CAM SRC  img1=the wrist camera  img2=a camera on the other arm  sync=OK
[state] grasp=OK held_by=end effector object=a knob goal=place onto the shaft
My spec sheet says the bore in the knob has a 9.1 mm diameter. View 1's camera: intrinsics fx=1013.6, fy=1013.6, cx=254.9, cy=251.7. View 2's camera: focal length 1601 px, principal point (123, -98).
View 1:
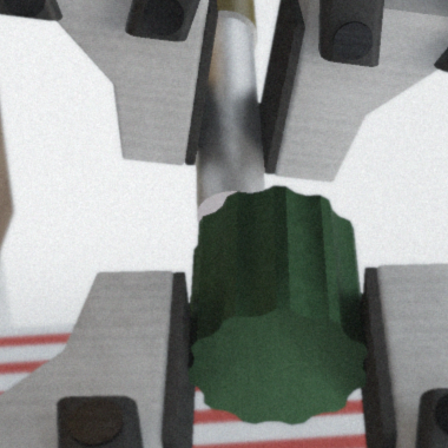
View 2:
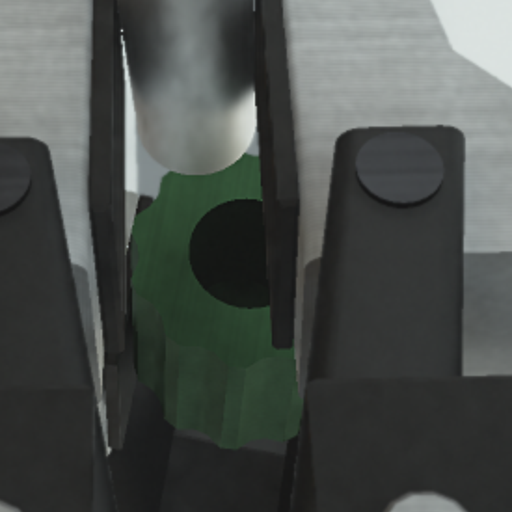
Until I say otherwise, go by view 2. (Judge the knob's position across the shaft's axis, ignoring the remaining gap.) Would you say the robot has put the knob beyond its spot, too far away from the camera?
No
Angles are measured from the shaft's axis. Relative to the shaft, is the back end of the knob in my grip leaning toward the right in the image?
No
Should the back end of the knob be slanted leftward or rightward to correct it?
It should be slanted rightward.
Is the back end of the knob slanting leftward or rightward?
It slants leftward.
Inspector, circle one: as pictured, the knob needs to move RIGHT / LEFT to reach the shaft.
Left
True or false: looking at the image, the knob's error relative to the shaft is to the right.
True
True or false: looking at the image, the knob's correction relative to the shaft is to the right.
False
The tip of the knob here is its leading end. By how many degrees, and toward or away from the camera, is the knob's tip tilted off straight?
4 degrees, away from the camera.
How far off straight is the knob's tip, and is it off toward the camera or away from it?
4°, away from the camera
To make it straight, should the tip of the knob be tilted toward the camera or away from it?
The tip should be tilted 4° toward the camera.
